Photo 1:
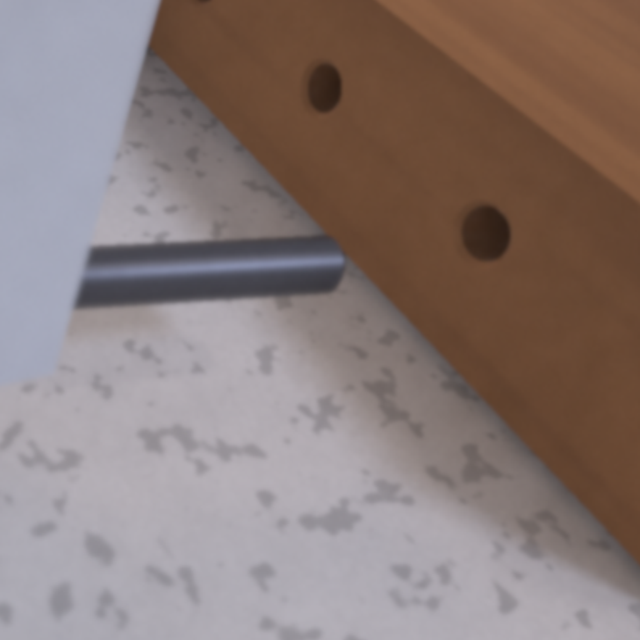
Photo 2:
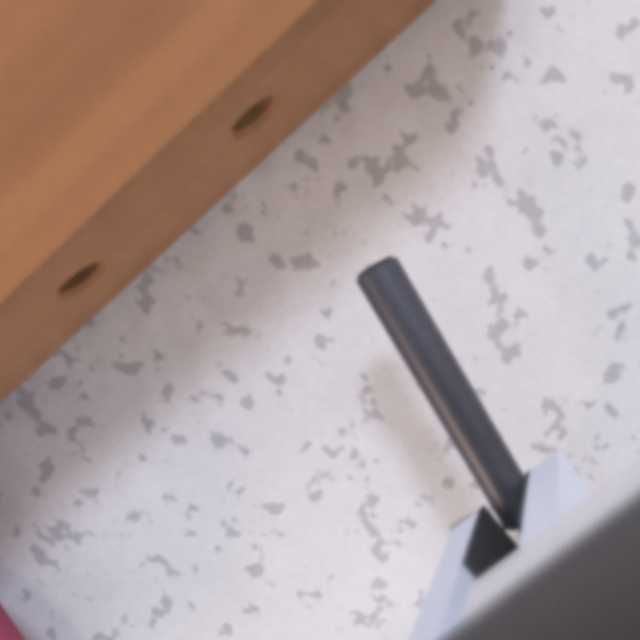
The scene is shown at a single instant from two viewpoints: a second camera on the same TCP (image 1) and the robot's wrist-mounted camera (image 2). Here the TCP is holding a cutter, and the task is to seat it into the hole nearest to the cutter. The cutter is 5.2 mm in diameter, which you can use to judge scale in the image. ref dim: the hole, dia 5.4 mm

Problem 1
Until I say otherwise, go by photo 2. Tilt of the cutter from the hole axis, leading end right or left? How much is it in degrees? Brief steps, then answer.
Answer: Leading end at [374, 265]
30 mm back along its center line: [515, 504]
If it were straight, that would be at [548, 482]
The difference has a component of 39.3 px left
At about 8.61 px/mm, that's 39.3 / 8.61 = 4.6 mm
Its rear end leans asin(4.6 / 30) = 9° that way, so its leading end points right
So: 9° right
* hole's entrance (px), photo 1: [481, 234]
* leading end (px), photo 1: [330, 264]
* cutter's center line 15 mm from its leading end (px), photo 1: [175, 272]
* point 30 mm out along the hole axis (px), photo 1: [216, 286]
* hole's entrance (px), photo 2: [255, 117]
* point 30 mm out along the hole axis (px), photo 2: [447, 356]
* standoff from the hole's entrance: 17.9 mm
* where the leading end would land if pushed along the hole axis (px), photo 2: [255, 117]
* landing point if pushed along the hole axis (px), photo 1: [481, 234]

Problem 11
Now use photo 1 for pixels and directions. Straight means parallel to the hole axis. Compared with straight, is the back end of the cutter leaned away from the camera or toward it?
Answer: Away from the camera

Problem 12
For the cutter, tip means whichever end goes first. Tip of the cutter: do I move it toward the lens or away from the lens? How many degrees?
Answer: Away from the lens, 5°
